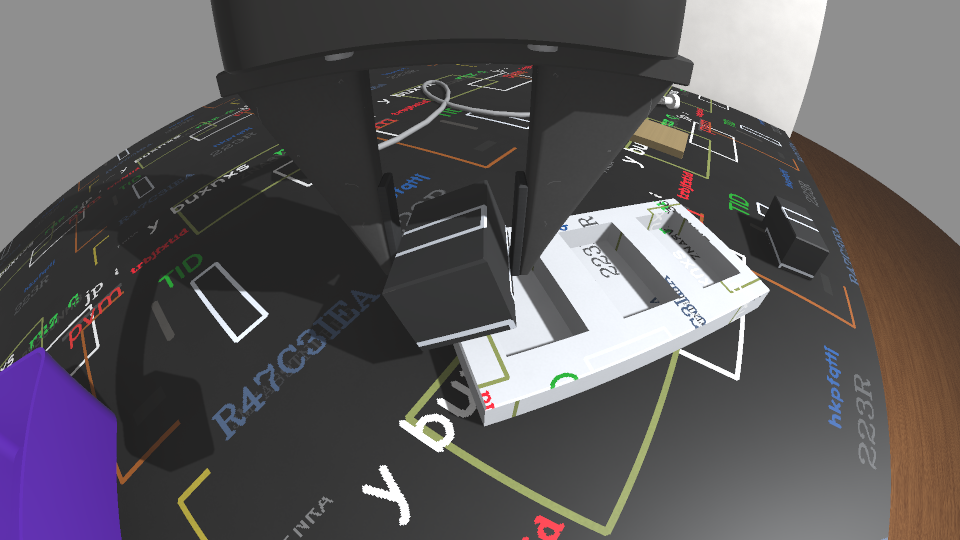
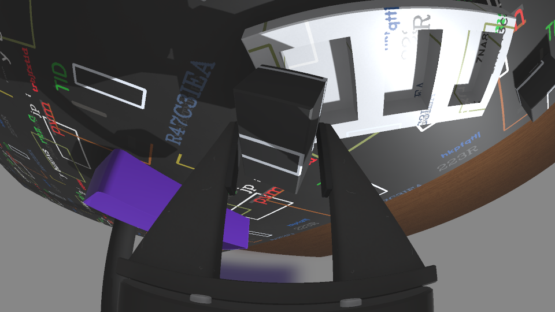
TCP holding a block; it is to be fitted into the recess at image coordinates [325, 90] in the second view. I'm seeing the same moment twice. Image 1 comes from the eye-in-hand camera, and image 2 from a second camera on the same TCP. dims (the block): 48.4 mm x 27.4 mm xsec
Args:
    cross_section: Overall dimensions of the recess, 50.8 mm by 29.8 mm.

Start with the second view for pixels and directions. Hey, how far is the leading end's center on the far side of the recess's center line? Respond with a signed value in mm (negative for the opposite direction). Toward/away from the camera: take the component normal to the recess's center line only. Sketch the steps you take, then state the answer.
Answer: The second view: leading end at [290, 117], recess at [325, 90]
The first view: leading end at [471, 285], recess at [518, 288]
Let g be the gap along the axis, d the offset away from the second view's camera, and s the offset to the right in the second view
s ≈ -18.2 mm
In the second view it looks 8.6 mm out along the axis: 0.63 g + 0.77 d + 0.11 s = 8.6
In the first view it looks -1.0 mm out along the axis: 0.7 g - 0.67 d + 0.26 s = -1.0
Solving: g = 10.4 mm, d = 5.3 mm
Answer: 5.3
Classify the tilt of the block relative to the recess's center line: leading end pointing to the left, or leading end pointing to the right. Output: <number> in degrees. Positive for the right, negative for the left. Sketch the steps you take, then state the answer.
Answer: Leading end at [290, 117]
20 mm back along its center line: [272, 145]
If it were straight, that would be at [291, 152]
The difference has a component of 16.6 px to the left
At about 2.47 px/mm, that's 16.6 / 2.47 = 6.7 mm
Its tail end leans asin(6.7 / 20) = 20° that way, so its leading end points to the right
Answer: 20
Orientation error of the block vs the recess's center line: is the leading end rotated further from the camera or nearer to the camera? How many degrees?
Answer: Further, 12 deg
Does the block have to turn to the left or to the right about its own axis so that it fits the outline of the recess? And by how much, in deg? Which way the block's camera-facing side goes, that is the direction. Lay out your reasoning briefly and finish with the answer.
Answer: Across its leading end, its midline runs from [264, 110] to [317, 125]
Matched to the recess, that would run from [265, 117] to [317, 117]
So it's rolled about 19° to the right
Answer: Left, 19 deg
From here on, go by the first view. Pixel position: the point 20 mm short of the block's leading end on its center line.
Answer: [446, 235]
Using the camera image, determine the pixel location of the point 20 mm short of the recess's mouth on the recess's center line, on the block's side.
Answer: [524, 245]
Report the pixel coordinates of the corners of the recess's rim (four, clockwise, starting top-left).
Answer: [458, 253], [527, 238], [589, 330], [506, 357]
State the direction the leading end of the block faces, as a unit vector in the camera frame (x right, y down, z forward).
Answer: [0.36, 0.75, 0.56]
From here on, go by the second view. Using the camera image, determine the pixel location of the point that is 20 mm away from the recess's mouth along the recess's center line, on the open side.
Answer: [332, 120]
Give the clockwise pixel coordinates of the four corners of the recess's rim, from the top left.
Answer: [278, 52], [350, 36], [358, 120], [306, 129]
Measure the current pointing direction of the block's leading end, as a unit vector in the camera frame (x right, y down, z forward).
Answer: [0.39, -0.70, 0.60]
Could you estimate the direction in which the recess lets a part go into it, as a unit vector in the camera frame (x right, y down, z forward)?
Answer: [0.02, -0.84, 0.54]
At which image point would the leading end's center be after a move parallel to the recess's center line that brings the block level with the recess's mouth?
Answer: [289, 102]
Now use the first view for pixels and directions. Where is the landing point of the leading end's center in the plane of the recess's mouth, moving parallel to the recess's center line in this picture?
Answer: [471, 307]
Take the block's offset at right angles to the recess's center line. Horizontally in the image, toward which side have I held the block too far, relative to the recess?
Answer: The left.
